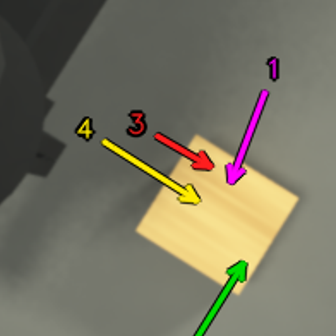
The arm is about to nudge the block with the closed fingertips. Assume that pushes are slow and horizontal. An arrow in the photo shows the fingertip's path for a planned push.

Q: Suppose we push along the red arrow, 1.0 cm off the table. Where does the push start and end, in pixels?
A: From [157, 136] to [209, 166]

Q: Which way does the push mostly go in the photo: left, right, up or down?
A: right

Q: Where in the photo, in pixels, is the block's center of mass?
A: [219, 215]

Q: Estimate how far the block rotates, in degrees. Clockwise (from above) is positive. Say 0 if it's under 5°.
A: 11
